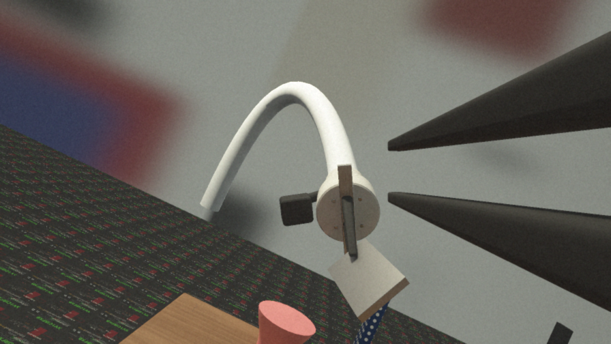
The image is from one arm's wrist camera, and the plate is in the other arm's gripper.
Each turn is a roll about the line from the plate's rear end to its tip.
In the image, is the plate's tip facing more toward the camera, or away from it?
Toward
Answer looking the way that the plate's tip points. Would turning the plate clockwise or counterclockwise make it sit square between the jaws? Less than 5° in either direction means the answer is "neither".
Counterclockwise
